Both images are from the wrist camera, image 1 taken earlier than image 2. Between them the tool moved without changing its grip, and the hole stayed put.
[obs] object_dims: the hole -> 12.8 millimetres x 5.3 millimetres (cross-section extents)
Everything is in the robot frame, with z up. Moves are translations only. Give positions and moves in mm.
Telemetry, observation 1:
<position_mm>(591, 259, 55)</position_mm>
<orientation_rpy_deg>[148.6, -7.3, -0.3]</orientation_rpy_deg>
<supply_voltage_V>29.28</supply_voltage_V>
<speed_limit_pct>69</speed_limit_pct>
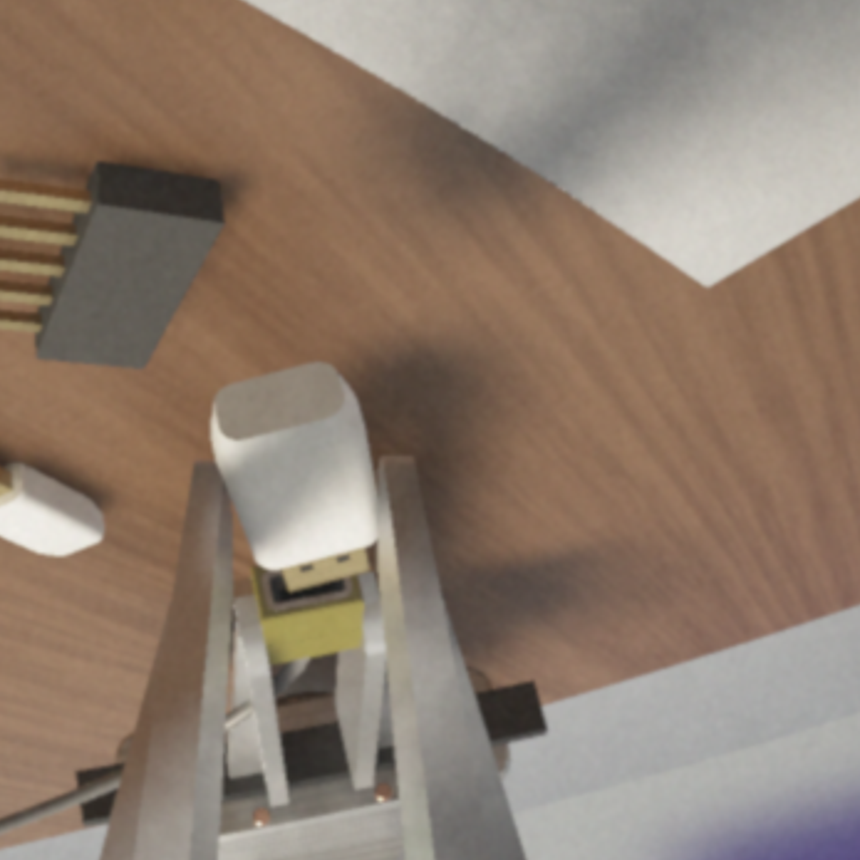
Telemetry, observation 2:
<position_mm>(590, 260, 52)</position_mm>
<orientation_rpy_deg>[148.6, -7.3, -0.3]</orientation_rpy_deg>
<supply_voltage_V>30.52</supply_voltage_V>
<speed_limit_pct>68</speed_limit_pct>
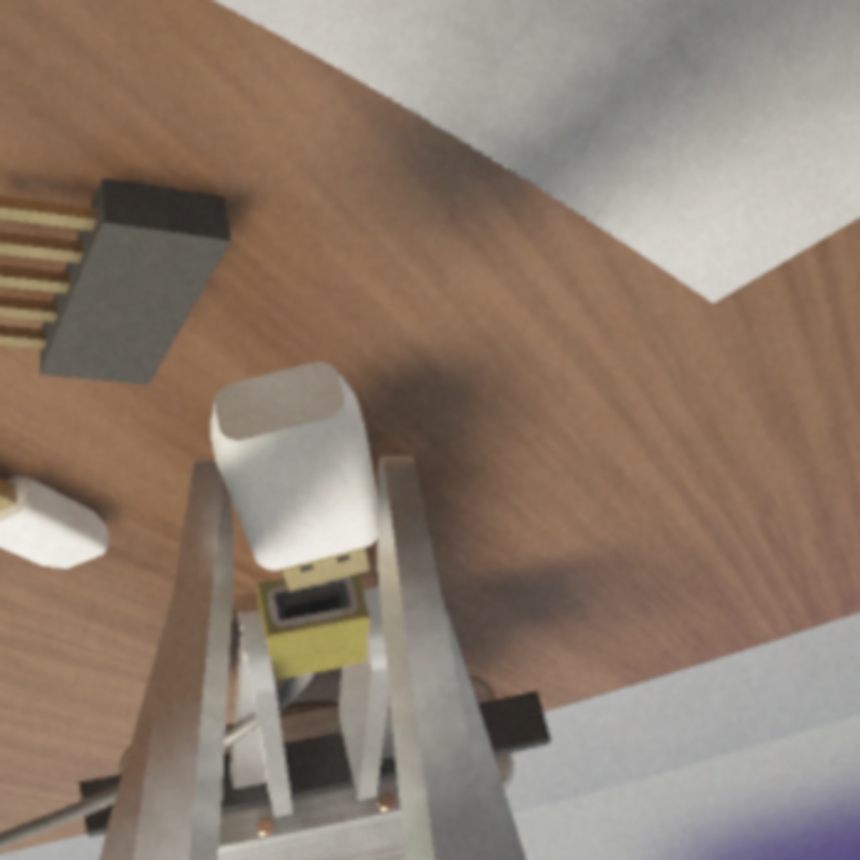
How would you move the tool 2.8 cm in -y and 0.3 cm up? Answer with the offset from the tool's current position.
(0, -28, 3)
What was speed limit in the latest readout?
68%
